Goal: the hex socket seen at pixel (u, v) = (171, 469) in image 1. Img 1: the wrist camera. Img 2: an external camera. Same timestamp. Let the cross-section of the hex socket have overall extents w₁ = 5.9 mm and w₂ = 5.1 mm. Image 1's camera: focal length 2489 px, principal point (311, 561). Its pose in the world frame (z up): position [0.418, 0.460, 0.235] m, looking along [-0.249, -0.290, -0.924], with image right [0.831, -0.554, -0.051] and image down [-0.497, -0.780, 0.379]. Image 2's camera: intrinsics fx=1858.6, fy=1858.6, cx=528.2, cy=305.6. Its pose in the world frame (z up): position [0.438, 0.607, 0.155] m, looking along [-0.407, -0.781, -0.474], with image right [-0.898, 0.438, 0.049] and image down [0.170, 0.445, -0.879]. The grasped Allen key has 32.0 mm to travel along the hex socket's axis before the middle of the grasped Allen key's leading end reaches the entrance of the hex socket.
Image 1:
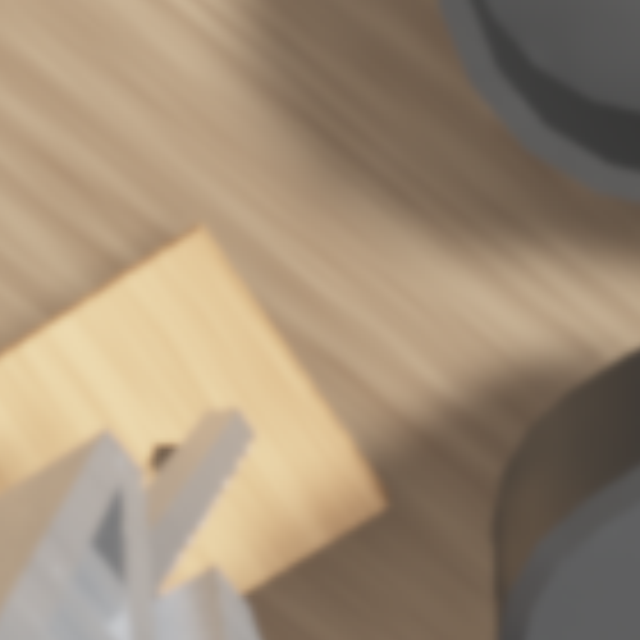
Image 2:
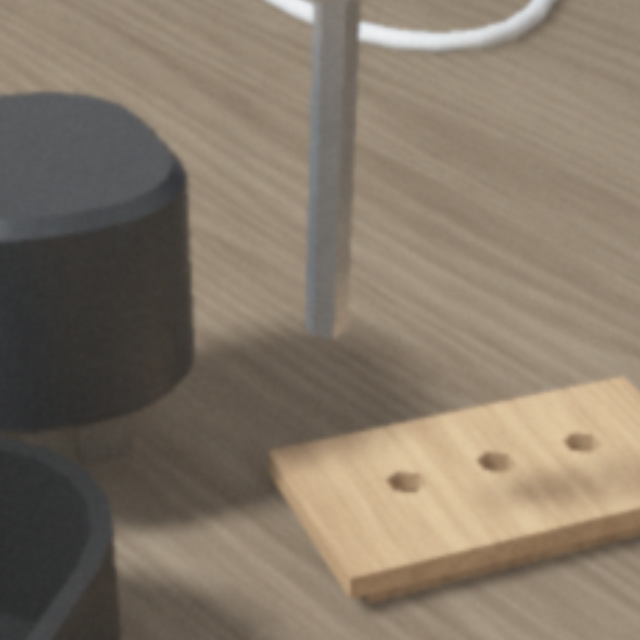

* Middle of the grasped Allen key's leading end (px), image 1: (225, 434)
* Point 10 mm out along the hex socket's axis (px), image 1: (160, 505)
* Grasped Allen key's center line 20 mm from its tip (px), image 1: (187, 488)
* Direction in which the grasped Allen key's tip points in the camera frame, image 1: [0.11, -0.25, 0.96]
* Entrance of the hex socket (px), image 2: (407, 481)
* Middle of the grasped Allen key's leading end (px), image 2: (326, 328)
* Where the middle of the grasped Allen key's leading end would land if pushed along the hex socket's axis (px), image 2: (326, 534)
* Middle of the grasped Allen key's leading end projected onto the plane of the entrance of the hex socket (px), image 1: (253, 323)
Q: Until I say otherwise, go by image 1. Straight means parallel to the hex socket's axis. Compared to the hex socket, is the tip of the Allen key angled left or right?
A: Right.
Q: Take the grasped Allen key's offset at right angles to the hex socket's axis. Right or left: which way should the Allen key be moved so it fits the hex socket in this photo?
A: left
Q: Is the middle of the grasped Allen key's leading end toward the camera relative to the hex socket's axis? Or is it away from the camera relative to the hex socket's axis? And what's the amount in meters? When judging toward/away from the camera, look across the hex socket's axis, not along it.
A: 0.0166 m toward
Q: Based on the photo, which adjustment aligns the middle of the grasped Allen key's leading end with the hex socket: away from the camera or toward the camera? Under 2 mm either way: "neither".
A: Away
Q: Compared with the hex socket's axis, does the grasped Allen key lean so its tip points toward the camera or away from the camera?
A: Away
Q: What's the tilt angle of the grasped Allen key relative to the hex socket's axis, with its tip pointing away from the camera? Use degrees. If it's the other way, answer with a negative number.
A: 6.3
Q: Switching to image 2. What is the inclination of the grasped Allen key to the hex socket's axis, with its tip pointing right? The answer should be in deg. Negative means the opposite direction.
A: -1.9
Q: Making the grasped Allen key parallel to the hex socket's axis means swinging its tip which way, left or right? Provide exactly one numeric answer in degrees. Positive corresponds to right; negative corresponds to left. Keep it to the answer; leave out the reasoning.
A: 1.9
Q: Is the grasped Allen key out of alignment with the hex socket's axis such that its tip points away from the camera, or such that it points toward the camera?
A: Away
